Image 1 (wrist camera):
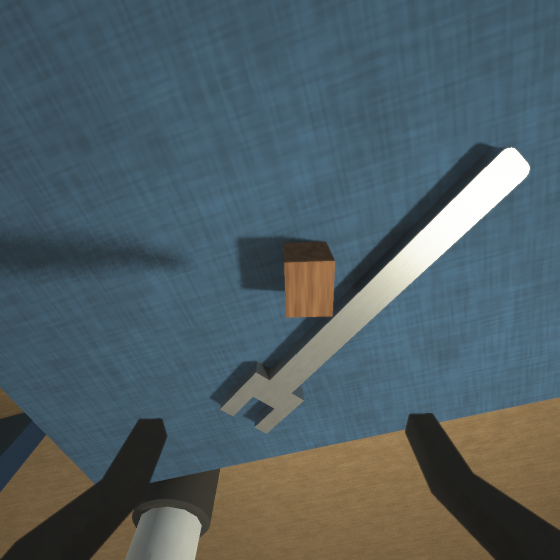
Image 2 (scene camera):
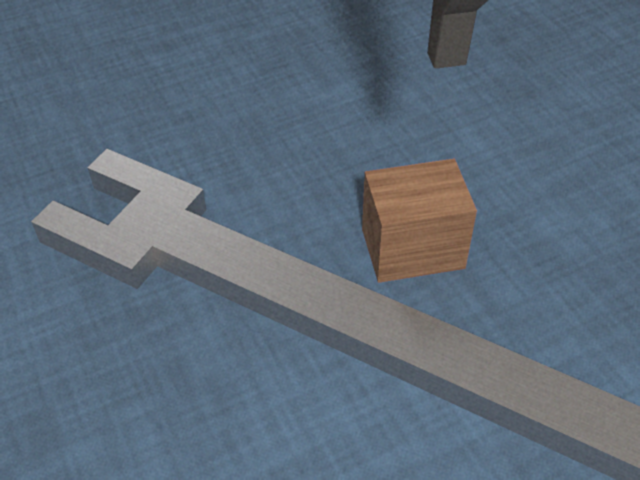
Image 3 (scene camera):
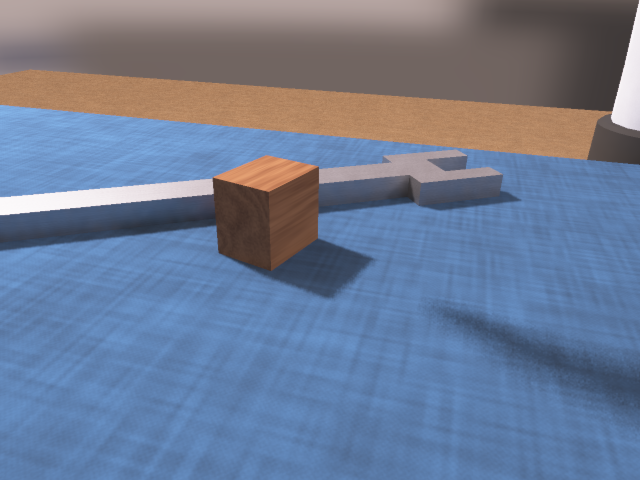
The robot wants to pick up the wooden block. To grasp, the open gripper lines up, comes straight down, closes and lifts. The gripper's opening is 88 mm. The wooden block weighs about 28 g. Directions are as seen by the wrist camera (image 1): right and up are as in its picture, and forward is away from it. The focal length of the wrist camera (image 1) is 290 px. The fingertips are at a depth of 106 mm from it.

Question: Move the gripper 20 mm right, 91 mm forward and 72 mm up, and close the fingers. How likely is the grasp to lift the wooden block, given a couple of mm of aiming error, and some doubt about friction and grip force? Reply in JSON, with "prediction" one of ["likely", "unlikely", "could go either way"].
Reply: {"prediction": "likely"}

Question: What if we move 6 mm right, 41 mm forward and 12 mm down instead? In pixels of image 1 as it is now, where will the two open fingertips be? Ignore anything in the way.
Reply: [208, 409] and [382, 406]

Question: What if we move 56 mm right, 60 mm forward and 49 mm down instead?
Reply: [304, 459] and [458, 456]

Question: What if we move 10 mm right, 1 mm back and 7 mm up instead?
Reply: [192, 409] and [435, 405]

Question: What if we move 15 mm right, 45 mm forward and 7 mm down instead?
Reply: [228, 397] and [398, 394]

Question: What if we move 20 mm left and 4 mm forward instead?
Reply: [116, 423] and [349, 418]

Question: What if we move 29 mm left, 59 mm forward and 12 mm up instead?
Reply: [154, 353] and [309, 350]

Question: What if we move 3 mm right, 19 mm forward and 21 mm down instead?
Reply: [189, 453] and [394, 449]

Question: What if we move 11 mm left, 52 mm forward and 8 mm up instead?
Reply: [183, 364] and [344, 360]
